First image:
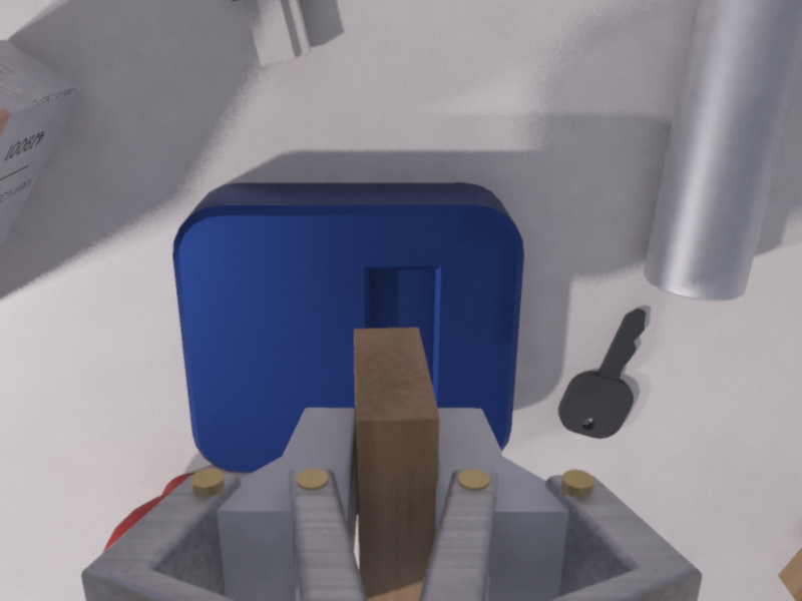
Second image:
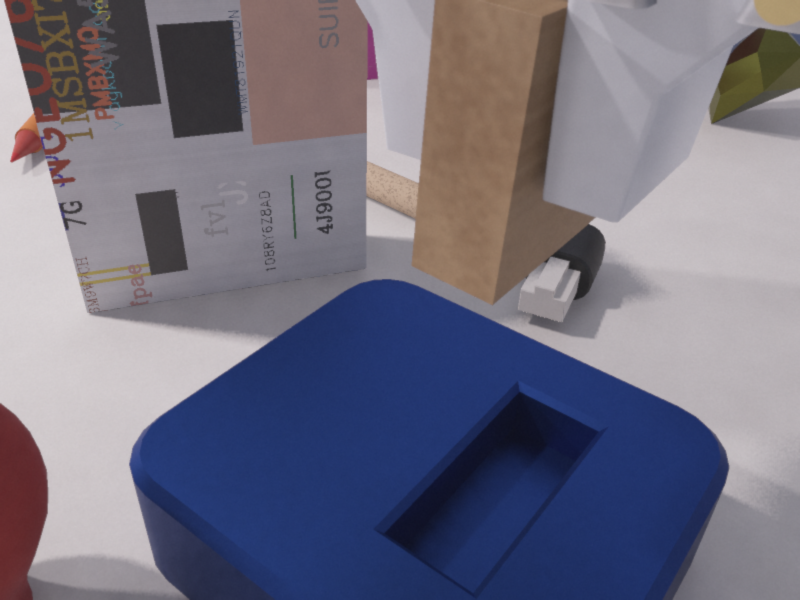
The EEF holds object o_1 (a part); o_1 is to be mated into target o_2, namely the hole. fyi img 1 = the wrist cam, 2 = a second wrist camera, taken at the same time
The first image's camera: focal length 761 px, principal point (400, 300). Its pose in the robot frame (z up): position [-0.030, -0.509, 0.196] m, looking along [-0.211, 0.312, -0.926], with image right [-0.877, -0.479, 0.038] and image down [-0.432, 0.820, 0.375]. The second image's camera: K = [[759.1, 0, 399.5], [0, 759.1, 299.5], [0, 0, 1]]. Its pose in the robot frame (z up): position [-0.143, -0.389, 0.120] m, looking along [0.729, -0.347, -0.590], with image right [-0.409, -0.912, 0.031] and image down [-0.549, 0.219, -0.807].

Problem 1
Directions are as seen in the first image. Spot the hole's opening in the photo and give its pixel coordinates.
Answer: (401, 347)

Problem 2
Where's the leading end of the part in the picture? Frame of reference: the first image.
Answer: (386, 413)

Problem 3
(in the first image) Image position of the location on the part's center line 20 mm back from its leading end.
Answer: (392, 472)

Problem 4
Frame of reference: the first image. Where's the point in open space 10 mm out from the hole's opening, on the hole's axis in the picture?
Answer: (403, 365)

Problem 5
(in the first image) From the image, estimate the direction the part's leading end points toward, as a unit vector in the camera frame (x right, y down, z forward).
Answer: [-0.07, -0.37, 0.93]

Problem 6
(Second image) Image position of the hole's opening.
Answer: (500, 473)

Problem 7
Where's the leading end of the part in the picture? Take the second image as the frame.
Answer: (525, 228)

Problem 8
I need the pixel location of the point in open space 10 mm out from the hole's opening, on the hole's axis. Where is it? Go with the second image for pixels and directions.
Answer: (507, 430)

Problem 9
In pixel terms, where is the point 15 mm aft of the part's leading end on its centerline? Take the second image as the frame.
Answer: (544, 126)

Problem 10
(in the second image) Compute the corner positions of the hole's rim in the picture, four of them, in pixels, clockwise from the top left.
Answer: (520, 386), (600, 426), (473, 588), (384, 528)

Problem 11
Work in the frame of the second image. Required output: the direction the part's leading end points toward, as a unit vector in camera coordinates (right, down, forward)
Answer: [-0.06, 0.80, 0.60]

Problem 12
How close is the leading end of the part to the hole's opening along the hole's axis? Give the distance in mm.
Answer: 42 mm

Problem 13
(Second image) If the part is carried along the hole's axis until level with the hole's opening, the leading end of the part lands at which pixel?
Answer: (493, 439)

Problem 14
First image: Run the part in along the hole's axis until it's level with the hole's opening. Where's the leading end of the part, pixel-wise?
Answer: (382, 326)

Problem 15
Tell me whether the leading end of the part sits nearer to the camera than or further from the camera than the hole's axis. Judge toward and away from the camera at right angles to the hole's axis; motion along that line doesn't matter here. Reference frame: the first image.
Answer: Nearer

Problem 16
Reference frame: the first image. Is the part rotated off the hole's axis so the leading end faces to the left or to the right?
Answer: Left

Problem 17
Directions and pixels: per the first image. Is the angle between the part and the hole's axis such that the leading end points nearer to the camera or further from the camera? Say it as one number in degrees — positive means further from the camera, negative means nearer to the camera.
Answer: +0.4

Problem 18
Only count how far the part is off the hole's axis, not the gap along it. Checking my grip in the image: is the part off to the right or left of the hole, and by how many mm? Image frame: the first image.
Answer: Left, 4 mm
